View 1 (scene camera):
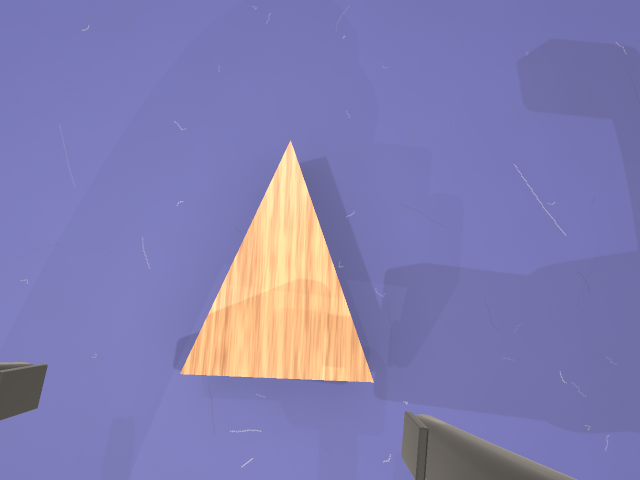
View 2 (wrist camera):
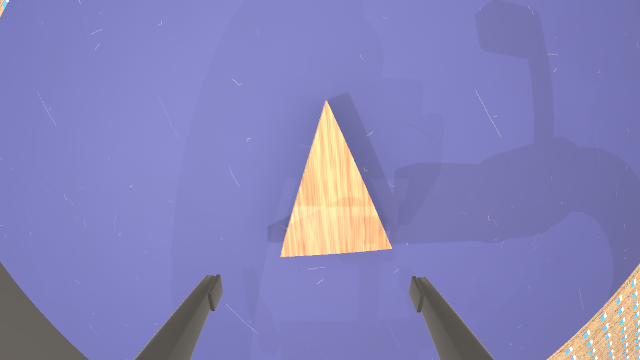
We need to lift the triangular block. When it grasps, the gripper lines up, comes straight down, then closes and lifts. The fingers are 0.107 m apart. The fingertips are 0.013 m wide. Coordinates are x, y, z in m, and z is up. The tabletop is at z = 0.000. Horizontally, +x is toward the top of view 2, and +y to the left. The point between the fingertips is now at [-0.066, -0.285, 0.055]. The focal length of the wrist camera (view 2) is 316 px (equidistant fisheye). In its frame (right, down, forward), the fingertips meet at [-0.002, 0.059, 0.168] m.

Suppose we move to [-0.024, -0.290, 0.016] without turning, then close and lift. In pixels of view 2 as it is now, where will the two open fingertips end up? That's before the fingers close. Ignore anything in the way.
[239, 192] and [408, 194]

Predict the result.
It's held firmly, and lifts cleanly.

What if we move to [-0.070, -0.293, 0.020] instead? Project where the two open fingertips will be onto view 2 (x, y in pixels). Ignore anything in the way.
[247, 259] and [406, 260]

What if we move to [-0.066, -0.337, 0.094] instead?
[311, 333] and [519, 314]

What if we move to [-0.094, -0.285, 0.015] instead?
[241, 285] and [391, 286]

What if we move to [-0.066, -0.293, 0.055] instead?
[235, 284] and [423, 284]
